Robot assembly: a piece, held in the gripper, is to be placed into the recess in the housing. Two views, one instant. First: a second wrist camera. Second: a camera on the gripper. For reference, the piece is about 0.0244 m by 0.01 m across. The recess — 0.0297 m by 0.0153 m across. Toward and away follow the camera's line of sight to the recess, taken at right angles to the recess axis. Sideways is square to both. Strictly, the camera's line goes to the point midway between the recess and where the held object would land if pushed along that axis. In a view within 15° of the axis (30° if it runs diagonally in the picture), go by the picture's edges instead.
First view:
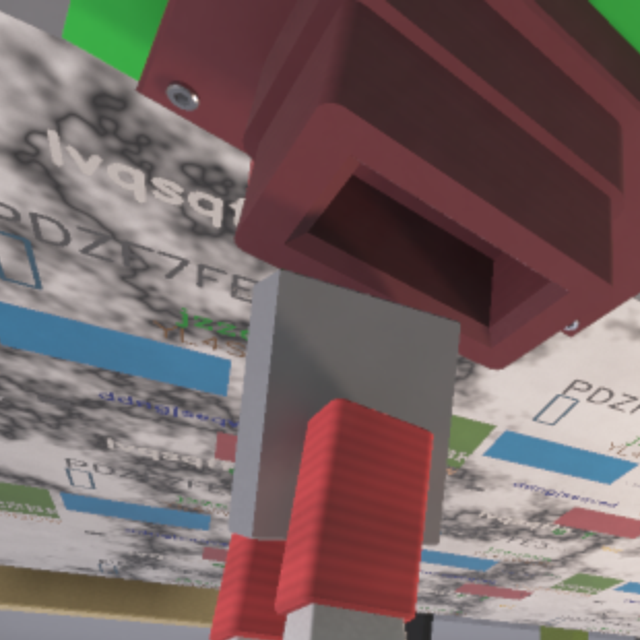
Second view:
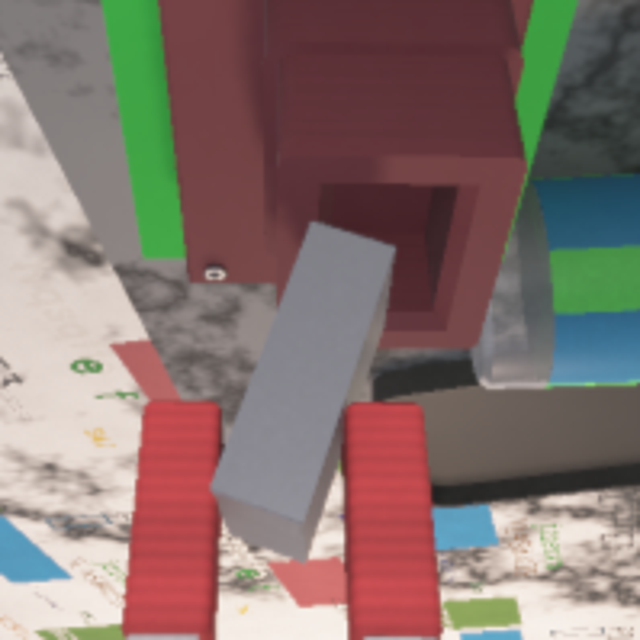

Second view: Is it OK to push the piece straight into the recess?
No. Swing the piece's tail end 21° right and 9° toward the camera, pivoting on its leading end. Shift the piece 4.9 mm right and 7.4 mm away from the camera. Then guide it straight in.
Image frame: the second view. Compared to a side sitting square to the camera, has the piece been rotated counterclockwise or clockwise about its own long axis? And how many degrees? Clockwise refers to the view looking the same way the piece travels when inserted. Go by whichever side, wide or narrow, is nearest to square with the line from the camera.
Counterclockwise, 6°
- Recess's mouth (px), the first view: (433, 269)
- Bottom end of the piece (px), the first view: (362, 303)
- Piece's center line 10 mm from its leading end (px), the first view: (355, 377)
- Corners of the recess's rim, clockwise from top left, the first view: (358, 175), (550, 292), (488, 338), (304, 243)
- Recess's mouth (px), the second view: (388, 263)
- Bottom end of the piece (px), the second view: (351, 275)
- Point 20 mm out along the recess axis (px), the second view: (399, 402)
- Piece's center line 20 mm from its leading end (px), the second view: (297, 428)
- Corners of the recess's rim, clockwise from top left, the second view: (335, 193), (461, 194), (433, 323), (326, 322)
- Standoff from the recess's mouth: 6.4 mm
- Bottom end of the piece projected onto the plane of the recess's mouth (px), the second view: (349, 233)
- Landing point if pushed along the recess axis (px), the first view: (368, 265)
